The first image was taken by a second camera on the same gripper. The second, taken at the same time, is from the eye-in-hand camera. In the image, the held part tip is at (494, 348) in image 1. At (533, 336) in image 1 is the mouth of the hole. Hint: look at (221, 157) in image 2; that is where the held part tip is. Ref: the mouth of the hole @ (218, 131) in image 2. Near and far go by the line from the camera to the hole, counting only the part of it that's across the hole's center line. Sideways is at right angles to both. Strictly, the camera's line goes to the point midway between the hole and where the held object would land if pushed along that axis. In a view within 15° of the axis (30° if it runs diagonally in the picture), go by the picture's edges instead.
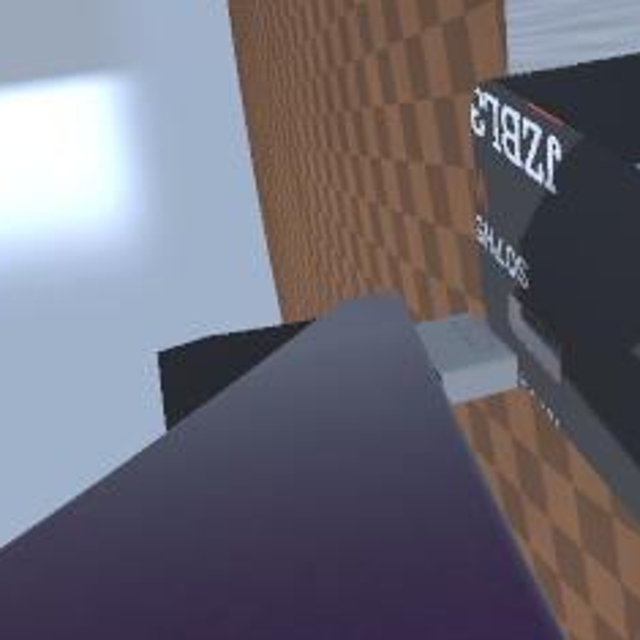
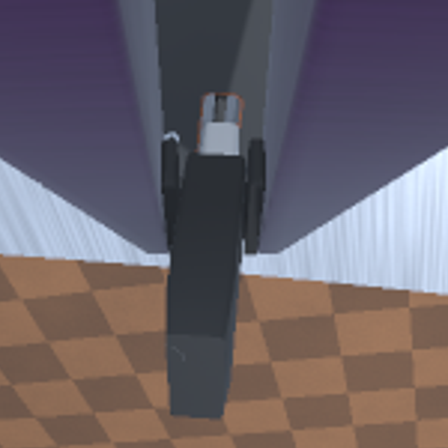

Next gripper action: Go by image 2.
Tilt the held part's back end 3 degrees right, pivoting on its tip. Roll it 5 degrees clockwise, as seen from its back end. Move the held part 0.6 mm left and 0.8 mm toward the camera. Then guide it straight in.
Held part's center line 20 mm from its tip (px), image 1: (324, 385)
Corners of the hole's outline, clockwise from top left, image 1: (508, 291), (560, 347), (560, 384), (509, 326)
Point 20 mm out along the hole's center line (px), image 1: (365, 380)
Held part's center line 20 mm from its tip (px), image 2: (209, 264)
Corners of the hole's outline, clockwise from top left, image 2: (204, 92), (242, 96), (231, 166), (197, 163)
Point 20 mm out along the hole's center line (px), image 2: (213, 235)
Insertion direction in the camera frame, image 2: [0.04, -0.85, 0.53]
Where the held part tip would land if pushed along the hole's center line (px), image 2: (222, 135)
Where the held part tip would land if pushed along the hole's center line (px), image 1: (530, 337)
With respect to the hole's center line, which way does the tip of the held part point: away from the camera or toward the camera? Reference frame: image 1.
Away
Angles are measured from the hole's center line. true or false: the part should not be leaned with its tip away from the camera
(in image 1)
true
